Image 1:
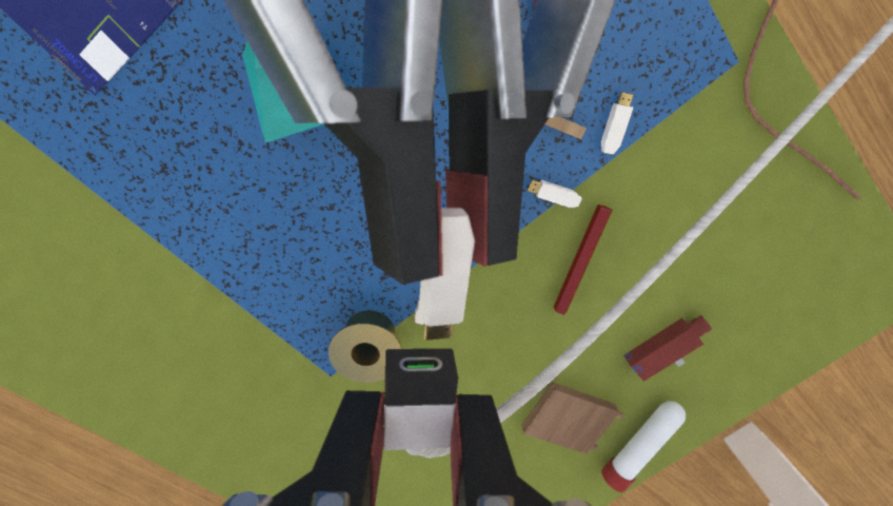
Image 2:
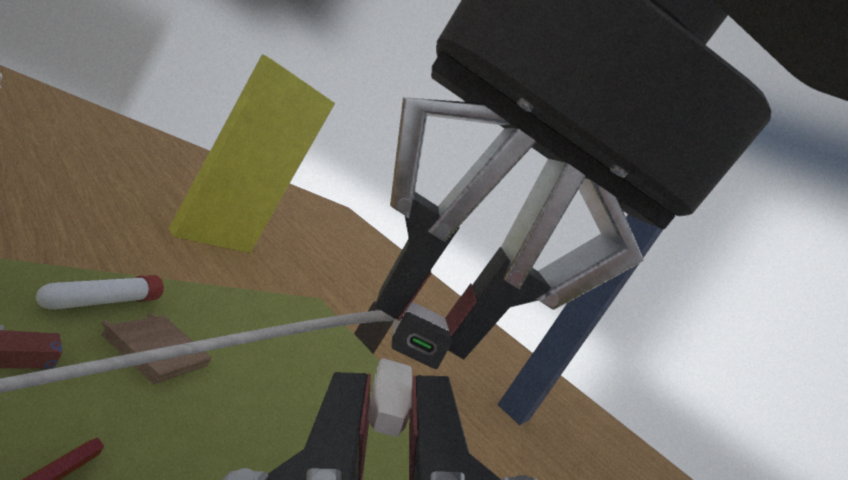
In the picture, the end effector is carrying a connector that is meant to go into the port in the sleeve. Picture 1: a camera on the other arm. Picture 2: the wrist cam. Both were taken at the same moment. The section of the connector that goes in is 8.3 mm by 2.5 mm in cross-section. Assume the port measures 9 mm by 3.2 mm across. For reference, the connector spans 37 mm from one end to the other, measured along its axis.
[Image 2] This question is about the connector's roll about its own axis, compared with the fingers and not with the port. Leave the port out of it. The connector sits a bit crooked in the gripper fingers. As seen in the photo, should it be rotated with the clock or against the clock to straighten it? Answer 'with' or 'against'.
against
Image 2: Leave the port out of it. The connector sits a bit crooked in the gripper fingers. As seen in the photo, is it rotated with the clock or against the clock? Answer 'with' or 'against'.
with
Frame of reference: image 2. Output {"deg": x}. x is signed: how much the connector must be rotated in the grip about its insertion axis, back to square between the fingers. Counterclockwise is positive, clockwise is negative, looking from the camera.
{"deg": 14.1}
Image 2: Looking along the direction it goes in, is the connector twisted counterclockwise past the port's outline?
Yes.
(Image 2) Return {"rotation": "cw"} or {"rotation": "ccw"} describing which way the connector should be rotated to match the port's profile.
{"rotation": "cw"}
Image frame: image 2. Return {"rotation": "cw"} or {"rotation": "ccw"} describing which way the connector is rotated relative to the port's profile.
{"rotation": "ccw"}
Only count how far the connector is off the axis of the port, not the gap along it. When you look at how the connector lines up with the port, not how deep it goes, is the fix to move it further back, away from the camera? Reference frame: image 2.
No
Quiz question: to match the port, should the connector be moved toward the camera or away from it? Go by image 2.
Toward it
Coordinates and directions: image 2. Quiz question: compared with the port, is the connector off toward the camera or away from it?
Away from it
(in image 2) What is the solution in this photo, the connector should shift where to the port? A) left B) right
B
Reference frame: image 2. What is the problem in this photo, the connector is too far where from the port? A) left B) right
A
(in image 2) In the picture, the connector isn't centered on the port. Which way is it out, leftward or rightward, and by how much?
Leftward, 9.7 mm
